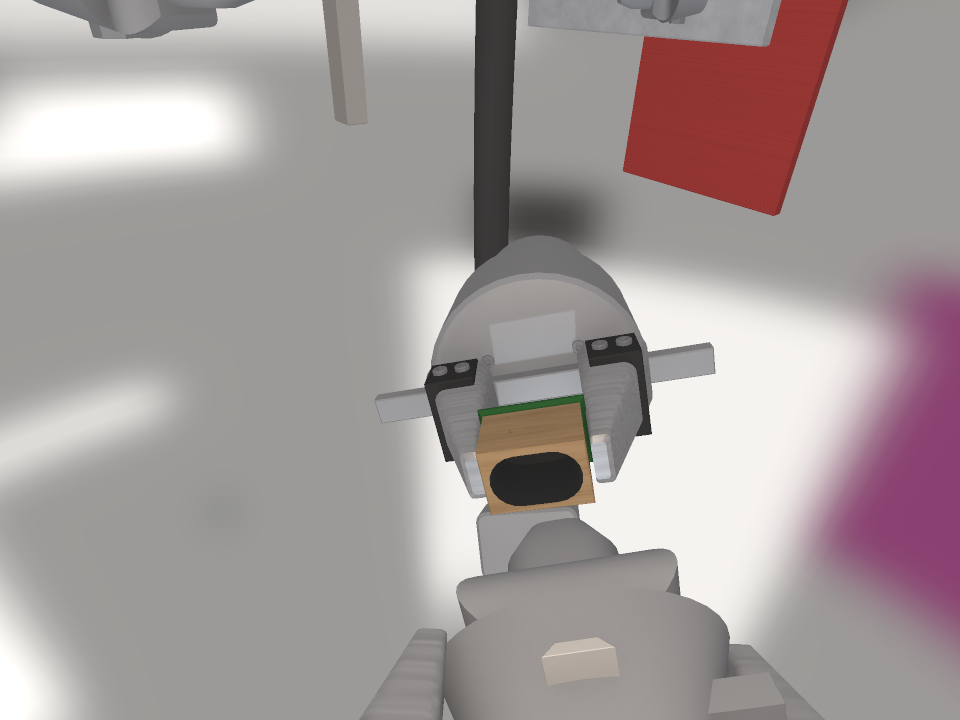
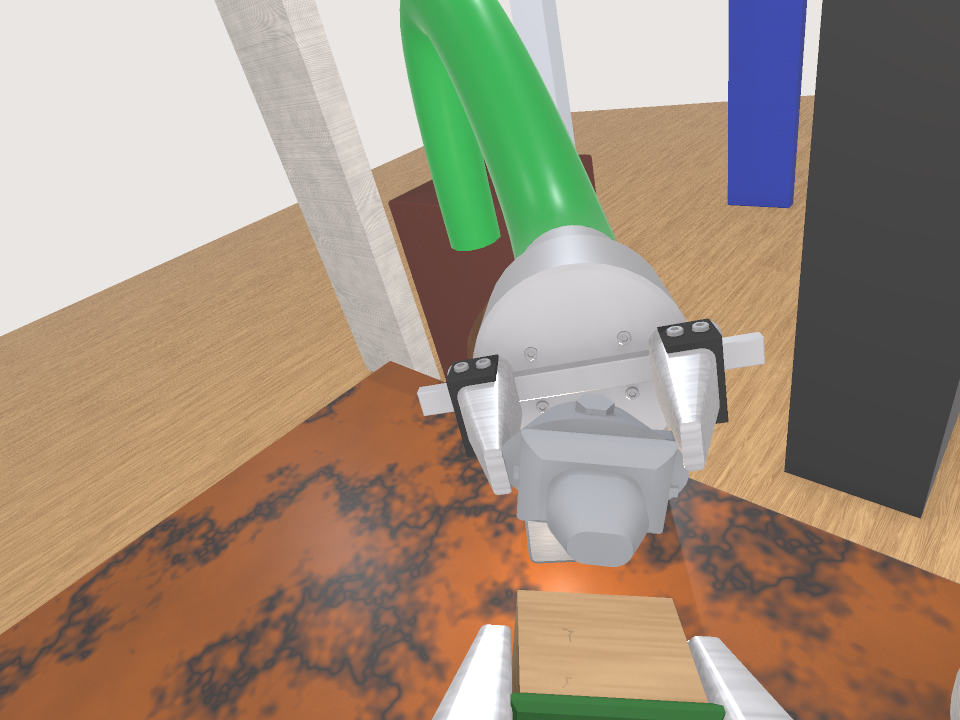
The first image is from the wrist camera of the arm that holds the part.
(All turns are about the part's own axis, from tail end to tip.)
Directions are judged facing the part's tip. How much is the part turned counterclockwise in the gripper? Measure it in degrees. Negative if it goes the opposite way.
-14

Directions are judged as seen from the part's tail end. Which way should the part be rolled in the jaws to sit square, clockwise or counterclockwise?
clockwise

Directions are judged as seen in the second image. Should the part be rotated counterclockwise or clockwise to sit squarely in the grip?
counterclockwise
